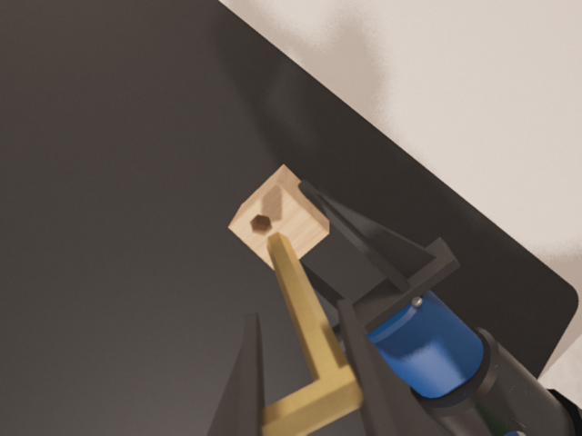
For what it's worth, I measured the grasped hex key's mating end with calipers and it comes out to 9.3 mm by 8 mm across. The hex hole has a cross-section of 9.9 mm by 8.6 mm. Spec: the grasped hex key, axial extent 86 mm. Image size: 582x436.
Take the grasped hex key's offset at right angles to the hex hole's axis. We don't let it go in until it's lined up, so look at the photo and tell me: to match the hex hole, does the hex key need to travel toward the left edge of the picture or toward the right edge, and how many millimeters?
Toward the left edge, 8 mm
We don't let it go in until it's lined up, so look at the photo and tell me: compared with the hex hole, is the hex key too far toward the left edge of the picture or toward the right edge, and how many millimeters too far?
Toward the right edge, 8 mm
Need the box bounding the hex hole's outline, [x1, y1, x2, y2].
[249, 214, 272, 235]
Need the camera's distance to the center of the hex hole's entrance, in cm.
18.3 cm
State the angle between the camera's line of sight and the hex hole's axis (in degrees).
23°
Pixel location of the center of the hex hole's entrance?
[260, 225]
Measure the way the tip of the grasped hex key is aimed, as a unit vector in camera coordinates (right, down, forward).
[-0.19, -0.37, 0.91]
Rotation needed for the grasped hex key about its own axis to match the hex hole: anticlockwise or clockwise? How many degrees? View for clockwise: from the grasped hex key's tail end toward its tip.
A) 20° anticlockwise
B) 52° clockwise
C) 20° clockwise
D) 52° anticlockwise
A
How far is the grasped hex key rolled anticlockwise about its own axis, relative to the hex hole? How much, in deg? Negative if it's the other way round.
-20
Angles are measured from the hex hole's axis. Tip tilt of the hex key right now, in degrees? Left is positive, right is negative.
+16°
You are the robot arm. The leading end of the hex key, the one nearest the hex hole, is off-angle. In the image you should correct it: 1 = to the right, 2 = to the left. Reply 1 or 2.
1
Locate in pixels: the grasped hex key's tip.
[276, 241]
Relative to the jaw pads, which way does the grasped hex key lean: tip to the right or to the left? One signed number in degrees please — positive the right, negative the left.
-8
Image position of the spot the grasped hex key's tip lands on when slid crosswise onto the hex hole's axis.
[256, 236]
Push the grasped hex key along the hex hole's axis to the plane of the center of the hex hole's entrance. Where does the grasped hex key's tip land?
[280, 230]
